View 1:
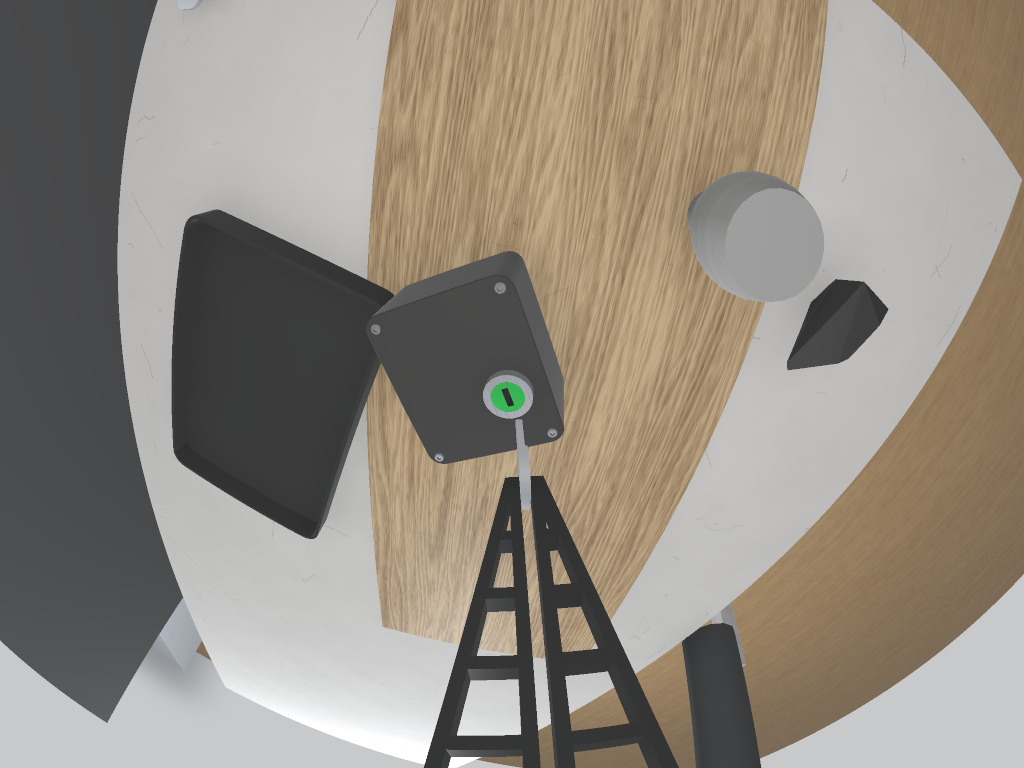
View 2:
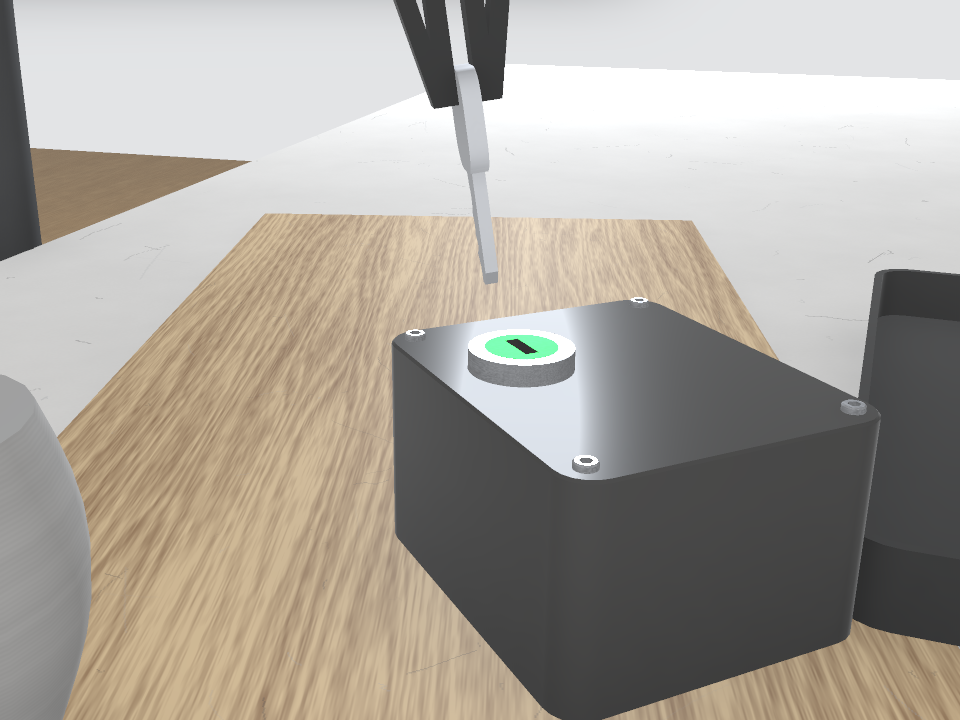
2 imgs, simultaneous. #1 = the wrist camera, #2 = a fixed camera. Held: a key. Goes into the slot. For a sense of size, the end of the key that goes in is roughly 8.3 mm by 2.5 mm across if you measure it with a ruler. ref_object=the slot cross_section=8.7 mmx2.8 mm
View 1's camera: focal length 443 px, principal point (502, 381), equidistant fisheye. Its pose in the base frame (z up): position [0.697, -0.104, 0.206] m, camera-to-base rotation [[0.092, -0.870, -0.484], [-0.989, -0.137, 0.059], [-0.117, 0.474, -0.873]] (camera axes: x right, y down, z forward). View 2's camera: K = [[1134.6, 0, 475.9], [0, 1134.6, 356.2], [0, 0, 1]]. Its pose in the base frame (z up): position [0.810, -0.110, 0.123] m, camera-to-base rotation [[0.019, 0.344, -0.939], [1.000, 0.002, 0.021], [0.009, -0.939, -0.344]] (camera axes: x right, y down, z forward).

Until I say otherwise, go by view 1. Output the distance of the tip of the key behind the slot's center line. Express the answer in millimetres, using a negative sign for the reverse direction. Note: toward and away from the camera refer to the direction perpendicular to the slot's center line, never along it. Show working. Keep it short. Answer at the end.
View 1: tip at (518, 423), slot at (507, 397)
View 2: tip at (490, 282), slot at (521, 346)
Let g be the gap along the axis, d the offset away from view 1's camera, and s the offset to the right in view 1
s ≈ 6.2 mm
In view 1 it looks 9.3 mm out along the axis: 0.52 g + 0.86 d - 0.03 s = 9.3
In view 2 it looks 12.4 mm out along the axis: 0.94 g + 0.33 d - 0.01 s = 12.4
Solving: g = 11.9 mm, d = 3.8 mm
Answer: 3.8
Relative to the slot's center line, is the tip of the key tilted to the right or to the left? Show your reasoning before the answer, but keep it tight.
Tip at (518, 423)
30 mm back along its center line: (523, 474)
If it were straight, that would be at (510, 472)
The difference has a component of 12.7 px to the right
At about 2.94 px/mm, that's 12.7 / 2.94 = 4.3 mm
Its rear end leans asin(4.3 / 30) = 8° that way, so its tip points to the left
Answer: left
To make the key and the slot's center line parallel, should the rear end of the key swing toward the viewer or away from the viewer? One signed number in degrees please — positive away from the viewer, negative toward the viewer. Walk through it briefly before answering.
Tip at (518, 423)
30 mm back along its center line: (523, 474)
If it were straight, that would be at (510, 472)
The difference has a component of 0.6 px away from the viewer
At about 2.22 px/mm, that's 0.6 / 2.22 = 0.3 mm
Its rear end leans asin(0.3 / 30) = 1° that way, so its tip points toward the viewer
Answer: -1
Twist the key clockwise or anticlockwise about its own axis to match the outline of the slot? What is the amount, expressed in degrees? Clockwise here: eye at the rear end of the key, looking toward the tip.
18° anticlockwise
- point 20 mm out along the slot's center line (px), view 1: (502, 424)
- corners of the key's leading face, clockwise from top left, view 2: (483, 281), (495, 279), (497, 282), (485, 284)
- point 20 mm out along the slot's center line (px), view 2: (524, 246)
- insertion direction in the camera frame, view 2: [-0.01, 0.94, 0.34]
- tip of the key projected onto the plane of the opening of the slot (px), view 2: (489, 339)
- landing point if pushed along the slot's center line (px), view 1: (521, 408)
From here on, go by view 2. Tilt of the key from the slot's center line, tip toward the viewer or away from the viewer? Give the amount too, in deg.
1° toward
